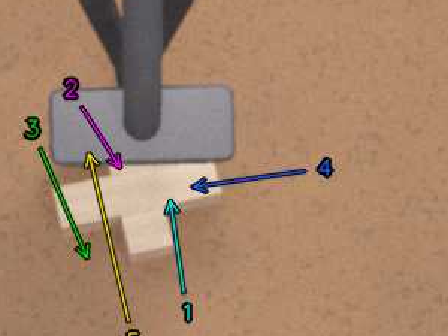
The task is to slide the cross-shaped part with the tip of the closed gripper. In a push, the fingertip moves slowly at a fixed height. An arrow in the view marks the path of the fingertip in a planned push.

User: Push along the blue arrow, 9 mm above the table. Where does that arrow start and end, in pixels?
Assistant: From (304, 171) to (193, 186)

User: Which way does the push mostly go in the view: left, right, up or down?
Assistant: left

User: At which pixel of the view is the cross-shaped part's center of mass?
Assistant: (136, 195)

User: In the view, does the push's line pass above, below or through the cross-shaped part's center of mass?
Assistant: Through it

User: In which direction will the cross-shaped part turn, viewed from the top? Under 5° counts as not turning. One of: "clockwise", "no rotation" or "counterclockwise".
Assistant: no rotation
